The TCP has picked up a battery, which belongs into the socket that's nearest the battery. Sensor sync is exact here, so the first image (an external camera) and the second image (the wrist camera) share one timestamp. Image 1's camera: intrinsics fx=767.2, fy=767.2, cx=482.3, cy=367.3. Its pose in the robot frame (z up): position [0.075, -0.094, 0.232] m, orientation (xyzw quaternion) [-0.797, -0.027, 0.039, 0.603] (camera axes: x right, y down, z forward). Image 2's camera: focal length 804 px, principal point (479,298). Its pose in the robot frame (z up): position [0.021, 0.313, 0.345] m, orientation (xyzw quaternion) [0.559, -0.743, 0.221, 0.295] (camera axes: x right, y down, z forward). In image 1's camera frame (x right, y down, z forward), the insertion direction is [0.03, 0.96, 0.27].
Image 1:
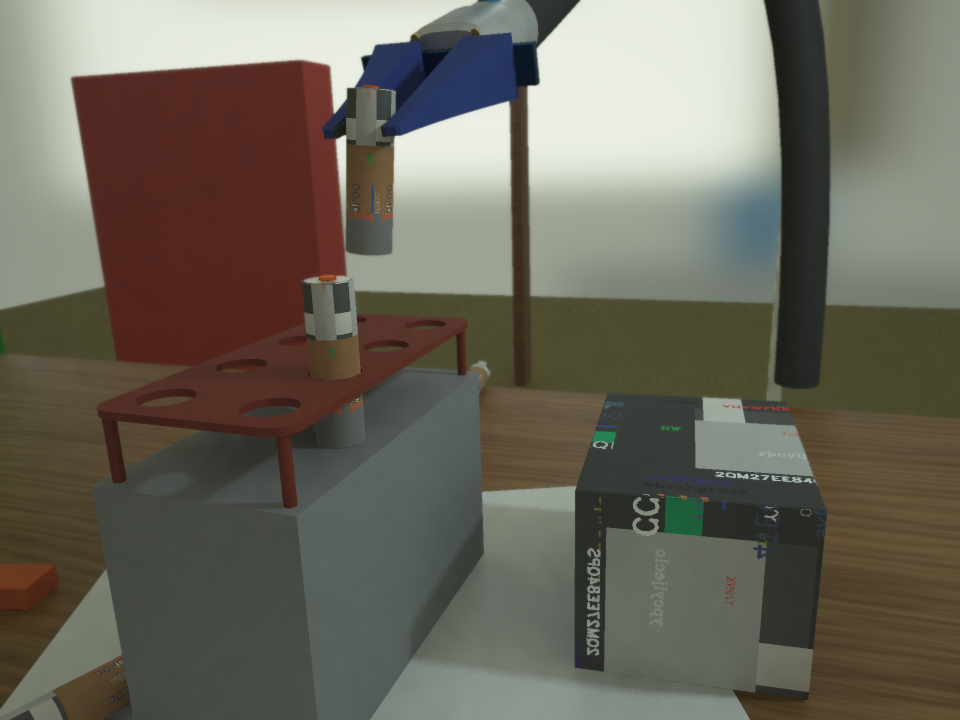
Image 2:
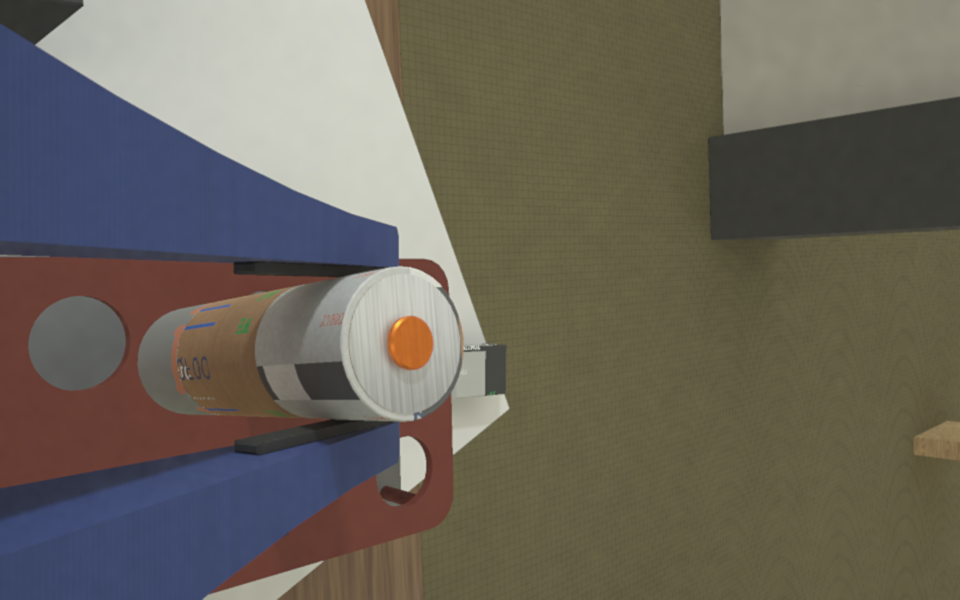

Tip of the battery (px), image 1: (369,252)
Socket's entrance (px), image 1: (385,345)
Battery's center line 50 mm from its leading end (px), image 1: (370,137)
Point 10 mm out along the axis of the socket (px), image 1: (384,325)
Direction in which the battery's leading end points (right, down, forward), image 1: [-0.06, 0.95, 0.30]
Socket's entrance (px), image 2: (81,343)
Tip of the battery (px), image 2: (190,360)
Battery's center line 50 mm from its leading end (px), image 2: (327,349)
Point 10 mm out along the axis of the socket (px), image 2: (96,345)
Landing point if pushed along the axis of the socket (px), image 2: (110,349)
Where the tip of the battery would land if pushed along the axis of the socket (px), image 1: (375,348)

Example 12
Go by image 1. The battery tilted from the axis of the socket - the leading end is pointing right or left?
Left

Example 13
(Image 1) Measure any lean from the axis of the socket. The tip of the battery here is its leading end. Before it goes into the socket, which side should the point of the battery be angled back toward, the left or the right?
It should be angled back toward the right.

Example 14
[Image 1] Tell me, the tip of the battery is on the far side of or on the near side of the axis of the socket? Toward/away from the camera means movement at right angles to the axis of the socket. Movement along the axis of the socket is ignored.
Near side

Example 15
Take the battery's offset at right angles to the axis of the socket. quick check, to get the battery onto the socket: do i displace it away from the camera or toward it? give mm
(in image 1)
away from the camera, 5 mm

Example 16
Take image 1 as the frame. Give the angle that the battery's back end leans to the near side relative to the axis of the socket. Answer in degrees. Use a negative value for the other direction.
+2

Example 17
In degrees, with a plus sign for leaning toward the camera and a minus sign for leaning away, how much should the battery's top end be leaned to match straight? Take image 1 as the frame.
-2°

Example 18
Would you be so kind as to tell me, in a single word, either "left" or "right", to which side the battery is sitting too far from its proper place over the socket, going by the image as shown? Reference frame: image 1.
left

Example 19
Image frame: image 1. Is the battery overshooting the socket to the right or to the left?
left

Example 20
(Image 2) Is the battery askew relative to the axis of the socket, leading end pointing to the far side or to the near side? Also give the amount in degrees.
Far side, 1 degree
